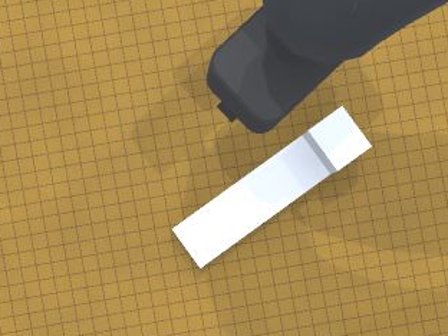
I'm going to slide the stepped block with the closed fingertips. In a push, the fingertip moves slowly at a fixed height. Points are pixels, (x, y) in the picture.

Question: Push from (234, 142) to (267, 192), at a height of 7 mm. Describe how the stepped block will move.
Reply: It slides, and turns counterclockwise by about 25° (seen from above).
